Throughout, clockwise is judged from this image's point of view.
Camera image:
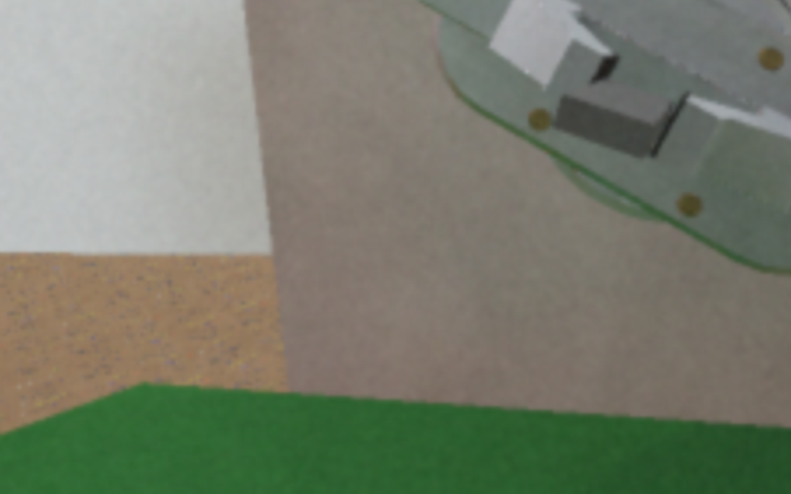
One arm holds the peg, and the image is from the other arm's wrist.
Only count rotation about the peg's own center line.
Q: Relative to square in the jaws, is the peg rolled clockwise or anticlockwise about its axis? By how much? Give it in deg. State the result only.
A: Anticlockwise, 11.2°
